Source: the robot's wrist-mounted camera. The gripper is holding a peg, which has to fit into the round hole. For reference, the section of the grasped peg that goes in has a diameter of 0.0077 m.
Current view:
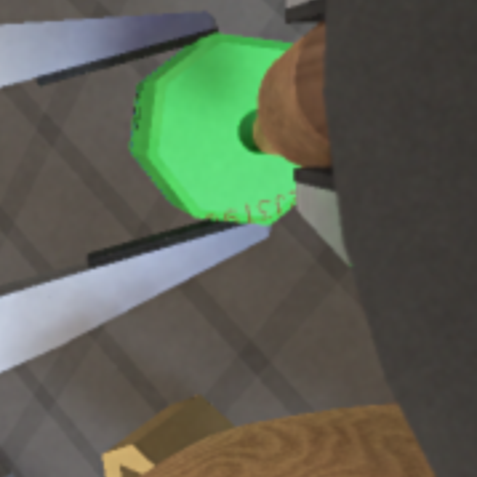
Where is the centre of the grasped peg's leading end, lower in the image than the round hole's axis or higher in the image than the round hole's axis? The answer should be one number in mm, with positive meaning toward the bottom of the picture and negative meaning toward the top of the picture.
-0.1

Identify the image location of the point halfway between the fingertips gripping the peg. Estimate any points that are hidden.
(321, 94)

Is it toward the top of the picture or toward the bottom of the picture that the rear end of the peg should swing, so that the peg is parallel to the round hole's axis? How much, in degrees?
Down, 8°

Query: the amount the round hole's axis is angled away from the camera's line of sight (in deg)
13°

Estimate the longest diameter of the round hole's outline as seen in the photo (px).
44 px

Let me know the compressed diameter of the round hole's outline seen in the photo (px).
43 px

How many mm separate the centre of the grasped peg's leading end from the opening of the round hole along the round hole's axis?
Can't tell exactly when looking along the axis: about 13 to 35 mm. A look from the side would help.

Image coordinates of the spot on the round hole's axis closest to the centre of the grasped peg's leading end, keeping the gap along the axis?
(284, 133)

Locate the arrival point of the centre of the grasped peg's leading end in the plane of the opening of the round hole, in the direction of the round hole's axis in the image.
(251, 130)

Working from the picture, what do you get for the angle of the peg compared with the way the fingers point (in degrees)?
9°

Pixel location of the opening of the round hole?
(260, 131)

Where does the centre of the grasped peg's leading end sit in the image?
(274, 132)
